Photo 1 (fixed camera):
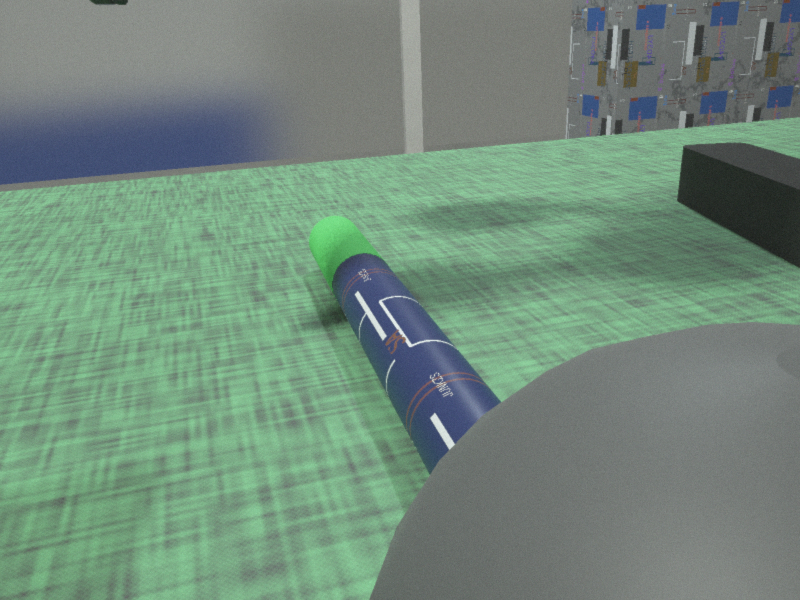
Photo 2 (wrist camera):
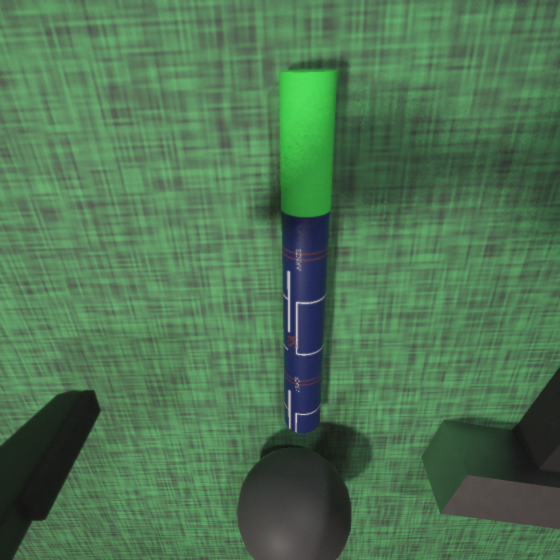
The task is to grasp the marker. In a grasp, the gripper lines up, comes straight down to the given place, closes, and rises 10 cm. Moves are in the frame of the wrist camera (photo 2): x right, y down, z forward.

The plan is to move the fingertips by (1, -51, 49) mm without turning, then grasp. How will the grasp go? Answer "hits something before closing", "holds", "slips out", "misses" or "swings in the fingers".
holds

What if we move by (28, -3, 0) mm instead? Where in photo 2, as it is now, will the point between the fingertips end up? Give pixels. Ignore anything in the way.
(469, 387)

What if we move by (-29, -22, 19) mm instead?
(203, 291)
